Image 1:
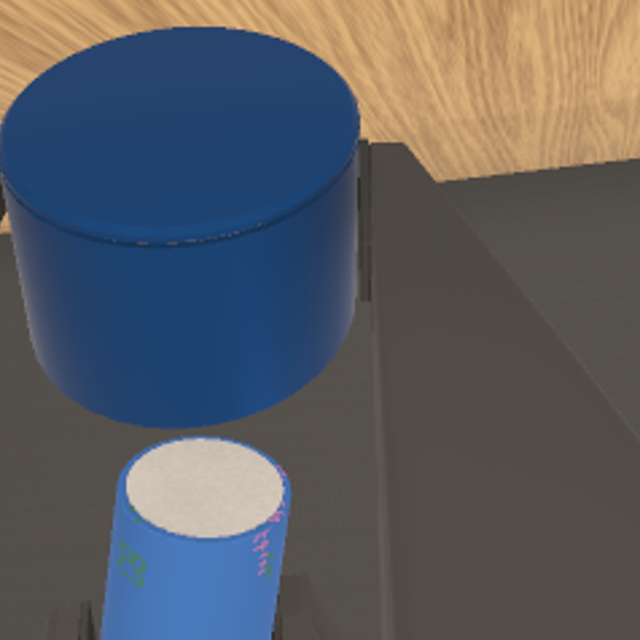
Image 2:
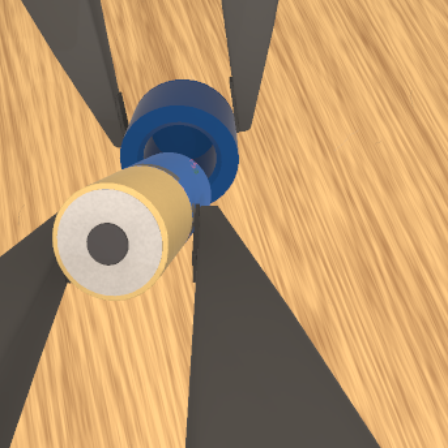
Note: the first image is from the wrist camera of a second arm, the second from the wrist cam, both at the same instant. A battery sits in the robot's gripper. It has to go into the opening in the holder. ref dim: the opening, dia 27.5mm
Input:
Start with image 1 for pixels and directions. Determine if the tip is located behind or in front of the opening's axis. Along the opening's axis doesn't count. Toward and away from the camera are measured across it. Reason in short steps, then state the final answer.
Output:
Image 1: tip at [205, 484], opening at [196, 295]
Image 2: tip at [170, 193], opening at [179, 160]
Let g be the gap along the axis, d the offset away from image 1's camera, and s the offset to the right in image 1
s ≈ -0.8 mm
In image 1 it looks 27.4 mm out along the axis: 0.72 g - 0.69 d = 27.4
In image 2 it looks 10.5 mm out along the axis: 0.46 g + 0.88 d - 0.11 s = 10.5
Solving: g = 32.9 mm, d = -5.4 mm
So: In front
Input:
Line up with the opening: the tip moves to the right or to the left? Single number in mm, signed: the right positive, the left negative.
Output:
0.8
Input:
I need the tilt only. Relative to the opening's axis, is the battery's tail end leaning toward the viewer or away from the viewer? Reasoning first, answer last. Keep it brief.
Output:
Tip at [205, 484]
20 mm back along its center line: [191, 602]
If it were straight, that would be at [212, 565]
The difference has a component of 37.7 px toward the viewer
At about 6.11 px/mm, that's 37.7 / 6.11 = 6.2 mm
Its tail end leans asin(6.2 / 20) = 18° that way, so its tip points away from the viewer
So: Toward
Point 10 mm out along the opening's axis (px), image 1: [200, 346]
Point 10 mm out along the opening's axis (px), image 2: [177, 173]
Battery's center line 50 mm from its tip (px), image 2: [108, 243]
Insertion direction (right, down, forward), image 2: [-0.02, -0.43, 0.90]
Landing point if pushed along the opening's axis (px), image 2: [177, 147]
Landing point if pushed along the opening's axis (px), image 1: [192, 324]
